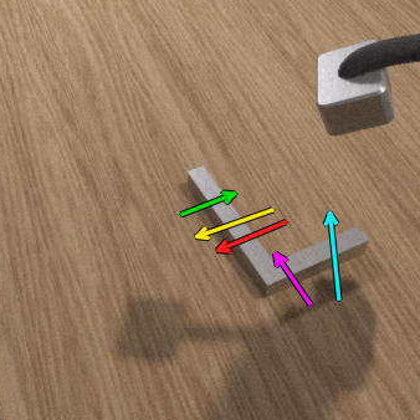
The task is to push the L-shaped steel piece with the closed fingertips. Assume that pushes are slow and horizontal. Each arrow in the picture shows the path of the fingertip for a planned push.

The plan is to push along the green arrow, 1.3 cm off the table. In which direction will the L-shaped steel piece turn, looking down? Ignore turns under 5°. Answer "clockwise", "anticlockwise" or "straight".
clockwise
